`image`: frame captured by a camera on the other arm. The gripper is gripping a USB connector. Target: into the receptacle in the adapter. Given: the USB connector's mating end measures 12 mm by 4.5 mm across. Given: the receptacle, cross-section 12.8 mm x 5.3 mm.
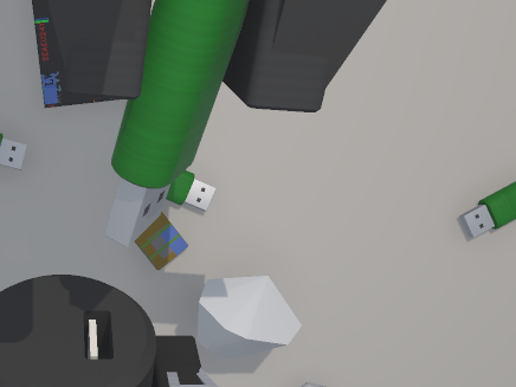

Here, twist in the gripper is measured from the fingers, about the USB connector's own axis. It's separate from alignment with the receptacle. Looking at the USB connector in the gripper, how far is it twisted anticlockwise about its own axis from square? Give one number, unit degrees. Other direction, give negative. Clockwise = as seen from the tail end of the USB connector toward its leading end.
-31.4
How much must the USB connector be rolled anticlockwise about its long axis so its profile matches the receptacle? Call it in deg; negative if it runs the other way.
31.9
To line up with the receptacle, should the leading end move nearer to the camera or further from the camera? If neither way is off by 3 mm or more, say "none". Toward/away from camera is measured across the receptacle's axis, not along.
none
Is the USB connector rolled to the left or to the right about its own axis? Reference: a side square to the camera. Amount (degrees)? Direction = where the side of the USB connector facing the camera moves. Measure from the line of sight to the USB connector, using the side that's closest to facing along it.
left, 17.4 deg
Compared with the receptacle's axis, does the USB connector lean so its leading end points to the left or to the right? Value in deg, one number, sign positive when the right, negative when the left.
-10.7
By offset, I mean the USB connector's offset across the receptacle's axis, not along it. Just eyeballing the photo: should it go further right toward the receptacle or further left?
It should go further left.
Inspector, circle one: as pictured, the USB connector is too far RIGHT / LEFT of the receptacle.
Right
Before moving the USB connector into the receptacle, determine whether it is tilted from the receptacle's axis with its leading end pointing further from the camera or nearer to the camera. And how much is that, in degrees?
nearer, 1.2 deg
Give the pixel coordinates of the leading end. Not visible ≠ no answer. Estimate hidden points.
(132, 225)
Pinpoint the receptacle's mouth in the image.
(98, 334)
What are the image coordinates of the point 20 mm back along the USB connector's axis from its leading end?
(167, 116)
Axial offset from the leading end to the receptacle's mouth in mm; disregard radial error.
26 mm
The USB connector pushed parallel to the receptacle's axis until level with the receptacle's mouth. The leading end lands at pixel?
(123, 337)
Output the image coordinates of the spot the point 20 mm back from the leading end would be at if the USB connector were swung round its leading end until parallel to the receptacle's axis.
(141, 114)
